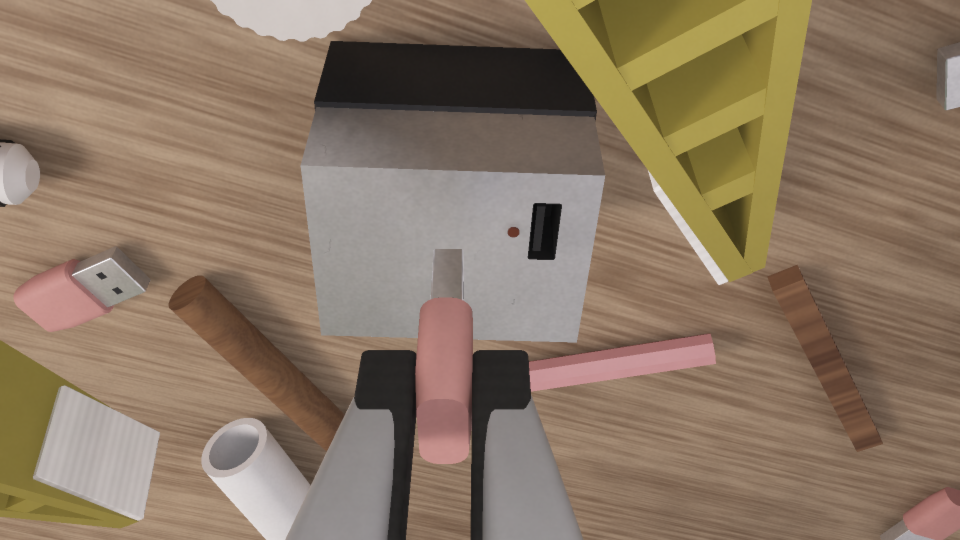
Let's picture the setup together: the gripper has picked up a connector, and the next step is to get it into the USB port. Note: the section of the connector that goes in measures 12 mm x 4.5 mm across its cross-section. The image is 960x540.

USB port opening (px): (544, 232)
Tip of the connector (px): (449, 277)
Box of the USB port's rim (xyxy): [527, 202, 562, 260]
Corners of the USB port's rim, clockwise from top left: (533, 202), (562, 203), (554, 260), (527, 259)
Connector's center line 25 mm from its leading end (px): (444, 404)
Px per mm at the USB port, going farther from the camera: 4.6
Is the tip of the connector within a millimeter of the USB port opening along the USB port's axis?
No
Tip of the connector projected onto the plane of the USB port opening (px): (451, 225)
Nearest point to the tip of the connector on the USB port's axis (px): (548, 283)
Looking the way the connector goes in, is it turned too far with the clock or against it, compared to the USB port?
Against it
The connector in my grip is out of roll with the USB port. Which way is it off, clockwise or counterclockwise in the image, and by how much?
Counterclockwise, by 2°.
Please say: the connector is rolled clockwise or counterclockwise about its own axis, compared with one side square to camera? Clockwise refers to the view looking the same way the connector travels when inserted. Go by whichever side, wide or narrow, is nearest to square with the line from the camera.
Counterclockwise
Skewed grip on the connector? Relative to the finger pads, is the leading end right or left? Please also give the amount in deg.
0°
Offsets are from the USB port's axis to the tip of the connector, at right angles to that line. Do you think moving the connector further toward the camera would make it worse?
Yes
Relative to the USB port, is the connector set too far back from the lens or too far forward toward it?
Too far forward toward the lens, 2 mm.
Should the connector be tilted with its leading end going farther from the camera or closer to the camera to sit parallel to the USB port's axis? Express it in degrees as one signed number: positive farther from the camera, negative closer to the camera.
0
